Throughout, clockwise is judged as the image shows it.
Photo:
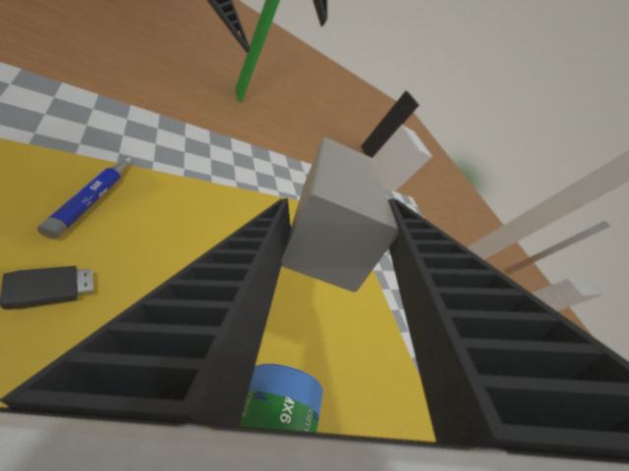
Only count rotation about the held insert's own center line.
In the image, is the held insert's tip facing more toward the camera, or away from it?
Away
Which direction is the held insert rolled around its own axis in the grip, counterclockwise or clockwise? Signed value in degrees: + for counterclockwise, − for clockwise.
-24.3
